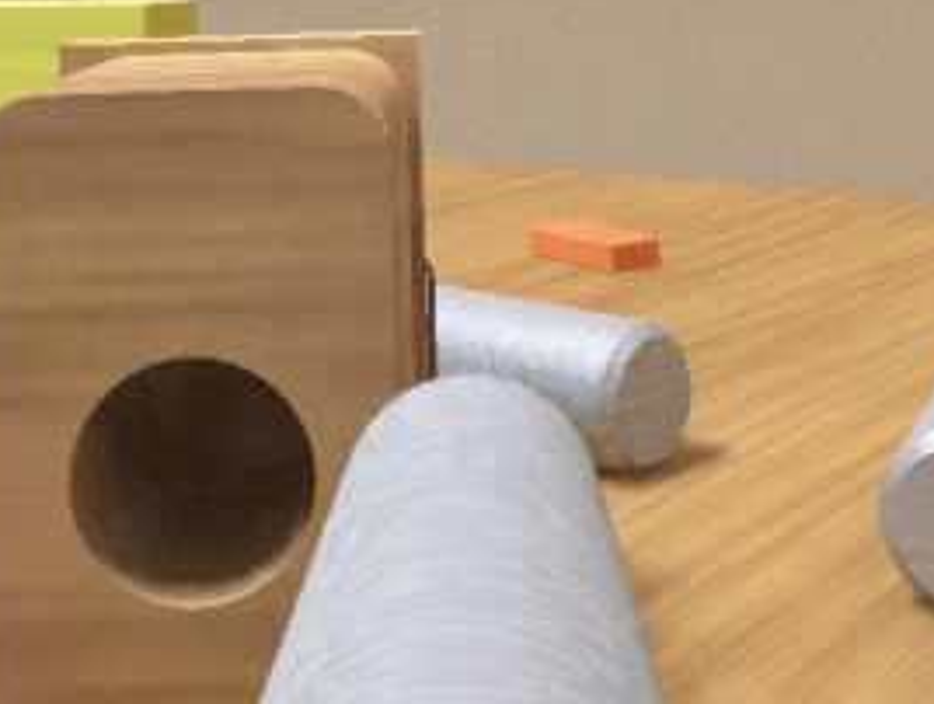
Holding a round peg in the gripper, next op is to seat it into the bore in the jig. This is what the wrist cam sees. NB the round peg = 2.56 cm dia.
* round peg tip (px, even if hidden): (470, 504)
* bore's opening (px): (192, 482)
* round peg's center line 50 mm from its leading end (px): (466, 676)
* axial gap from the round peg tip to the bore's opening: 8.7 mm
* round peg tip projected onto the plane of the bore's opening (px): (469, 475)
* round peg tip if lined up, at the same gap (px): (179, 511)

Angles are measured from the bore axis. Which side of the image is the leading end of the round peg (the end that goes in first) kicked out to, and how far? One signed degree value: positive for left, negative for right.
-2°

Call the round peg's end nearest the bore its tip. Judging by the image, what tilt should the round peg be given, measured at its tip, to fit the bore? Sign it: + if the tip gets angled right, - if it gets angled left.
-2°

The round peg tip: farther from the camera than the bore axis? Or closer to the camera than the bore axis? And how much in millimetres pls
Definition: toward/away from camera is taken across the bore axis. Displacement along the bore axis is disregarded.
closer, 6.6 mm

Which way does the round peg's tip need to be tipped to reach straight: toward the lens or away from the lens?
Toward the lens, by 6°.

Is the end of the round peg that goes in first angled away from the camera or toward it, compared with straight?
away

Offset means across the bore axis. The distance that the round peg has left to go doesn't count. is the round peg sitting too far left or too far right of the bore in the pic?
too far right

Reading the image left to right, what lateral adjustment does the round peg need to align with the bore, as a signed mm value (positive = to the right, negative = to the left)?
-28.1 mm
